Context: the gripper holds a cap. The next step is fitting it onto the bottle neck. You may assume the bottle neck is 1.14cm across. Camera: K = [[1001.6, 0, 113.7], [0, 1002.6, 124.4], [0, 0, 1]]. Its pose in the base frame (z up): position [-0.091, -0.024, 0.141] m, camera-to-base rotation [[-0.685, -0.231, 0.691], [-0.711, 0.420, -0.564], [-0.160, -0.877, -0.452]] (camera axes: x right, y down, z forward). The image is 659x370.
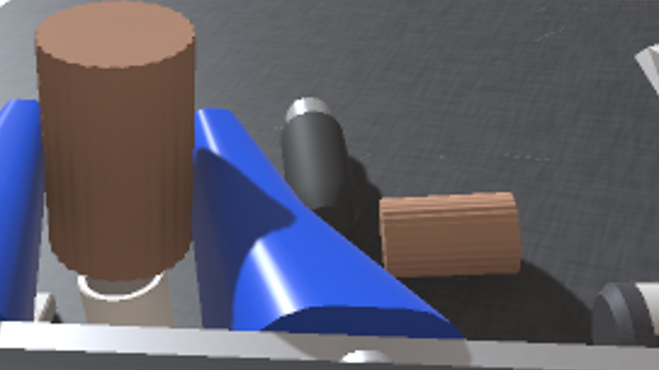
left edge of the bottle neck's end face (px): (77, 282)
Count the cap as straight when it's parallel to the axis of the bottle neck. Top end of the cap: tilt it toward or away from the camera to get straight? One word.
away
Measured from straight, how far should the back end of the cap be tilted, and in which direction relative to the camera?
3°, away from the camera
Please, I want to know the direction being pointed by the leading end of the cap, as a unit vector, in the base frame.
[0.13, 0.07, -0.99]
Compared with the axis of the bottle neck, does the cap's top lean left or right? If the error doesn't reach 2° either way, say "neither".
right
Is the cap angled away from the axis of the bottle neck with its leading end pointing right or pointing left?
left
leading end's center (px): (120, 236)
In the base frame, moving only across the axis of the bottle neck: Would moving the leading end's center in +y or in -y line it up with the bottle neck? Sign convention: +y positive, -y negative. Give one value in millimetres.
-2
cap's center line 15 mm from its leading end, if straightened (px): (100, 129)
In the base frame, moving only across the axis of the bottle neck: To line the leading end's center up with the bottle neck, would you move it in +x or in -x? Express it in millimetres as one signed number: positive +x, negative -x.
3
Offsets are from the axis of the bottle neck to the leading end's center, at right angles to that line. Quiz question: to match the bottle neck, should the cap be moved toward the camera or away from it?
Away from it
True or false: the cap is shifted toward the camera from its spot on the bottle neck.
True
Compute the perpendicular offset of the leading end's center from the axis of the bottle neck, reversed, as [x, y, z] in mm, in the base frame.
[3.2, -1.5, 0.0]
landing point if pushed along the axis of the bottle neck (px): (130, 288)
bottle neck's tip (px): (121, 273)
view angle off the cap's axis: 54°
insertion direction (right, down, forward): [0.16, 0.88, 0.45]
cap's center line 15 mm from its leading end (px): (117, 130)
